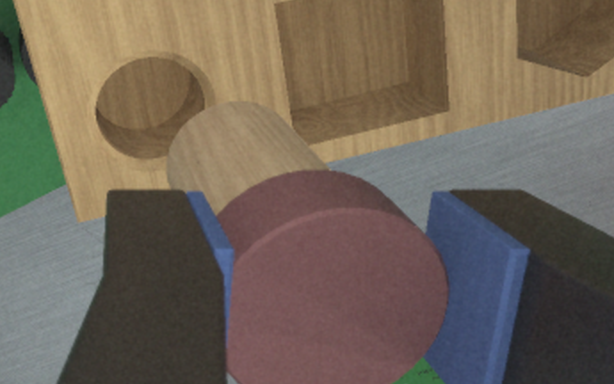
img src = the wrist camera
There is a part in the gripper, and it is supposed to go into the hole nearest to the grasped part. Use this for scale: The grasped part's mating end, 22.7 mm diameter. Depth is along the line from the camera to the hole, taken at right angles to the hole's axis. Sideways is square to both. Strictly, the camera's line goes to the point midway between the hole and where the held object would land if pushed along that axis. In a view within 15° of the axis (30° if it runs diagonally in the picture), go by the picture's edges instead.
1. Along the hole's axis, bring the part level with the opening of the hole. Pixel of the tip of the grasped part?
(196, 101)

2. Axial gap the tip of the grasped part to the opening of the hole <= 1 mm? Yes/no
no

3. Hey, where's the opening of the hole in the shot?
(151, 113)

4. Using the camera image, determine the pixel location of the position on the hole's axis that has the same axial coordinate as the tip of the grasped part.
(174, 172)

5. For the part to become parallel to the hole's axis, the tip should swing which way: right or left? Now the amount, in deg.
2° right

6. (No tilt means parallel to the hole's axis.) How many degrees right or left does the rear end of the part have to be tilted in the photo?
2° left.

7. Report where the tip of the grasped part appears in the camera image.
(228, 158)

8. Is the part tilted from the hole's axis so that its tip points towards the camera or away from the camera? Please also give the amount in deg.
0°

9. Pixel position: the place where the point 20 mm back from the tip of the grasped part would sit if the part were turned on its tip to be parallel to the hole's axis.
(260, 214)

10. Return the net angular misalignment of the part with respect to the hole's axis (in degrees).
2
